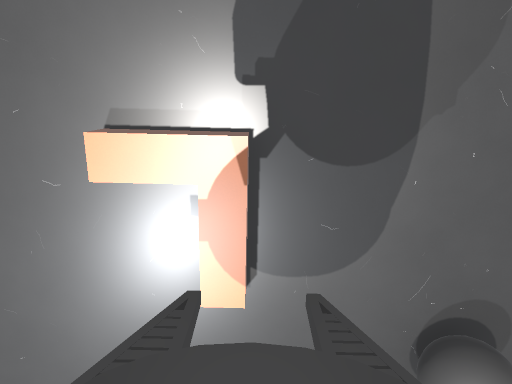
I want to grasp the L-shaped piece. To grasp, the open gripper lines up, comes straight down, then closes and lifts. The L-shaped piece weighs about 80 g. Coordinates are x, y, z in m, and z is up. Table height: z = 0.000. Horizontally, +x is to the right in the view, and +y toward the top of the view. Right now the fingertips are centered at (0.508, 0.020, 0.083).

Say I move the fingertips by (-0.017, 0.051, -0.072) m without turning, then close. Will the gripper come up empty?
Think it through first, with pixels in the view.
Open fingertips: (186, 135) and (258, 137)
Their height above the table: 0.011 m
Way in: a finger hits the L-shaped piece at (175, 142).
Answer: Yes
